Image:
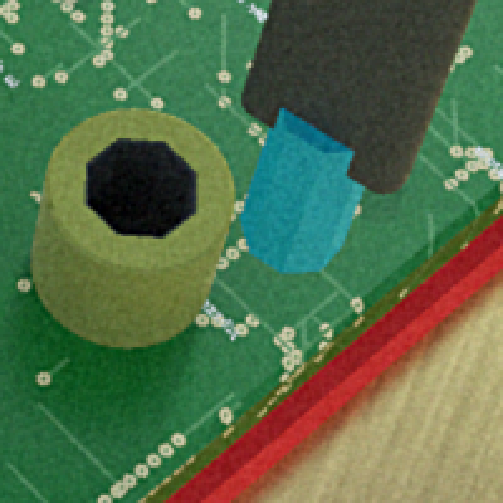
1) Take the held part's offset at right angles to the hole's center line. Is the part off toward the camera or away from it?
toward

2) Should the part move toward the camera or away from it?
away

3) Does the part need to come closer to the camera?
No.

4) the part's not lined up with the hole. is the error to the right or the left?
to the right

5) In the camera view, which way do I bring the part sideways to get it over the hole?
To the left

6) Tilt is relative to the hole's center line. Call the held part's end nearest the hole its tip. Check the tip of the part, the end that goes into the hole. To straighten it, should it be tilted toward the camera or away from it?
Away from it

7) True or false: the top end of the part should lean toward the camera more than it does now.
True

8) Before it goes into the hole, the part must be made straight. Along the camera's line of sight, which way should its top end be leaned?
Toward the camera
